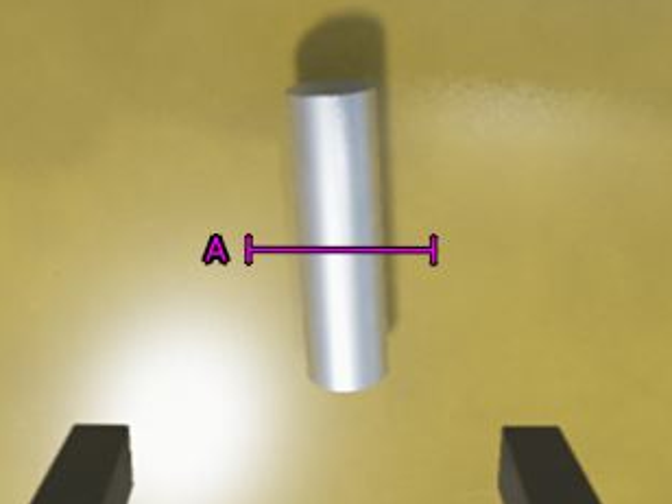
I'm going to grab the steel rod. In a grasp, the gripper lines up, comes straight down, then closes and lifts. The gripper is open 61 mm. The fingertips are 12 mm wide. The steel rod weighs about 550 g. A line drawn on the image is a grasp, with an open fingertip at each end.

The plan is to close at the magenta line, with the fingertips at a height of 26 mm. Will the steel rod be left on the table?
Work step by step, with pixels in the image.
Open fingertips: (248, 249) and (433, 250)
Way in: clear.
The fingers overlap it by 4 mm from their tips.
They meet a corner or a slope.
That's too steep for friction to hold.
Answer: Yes
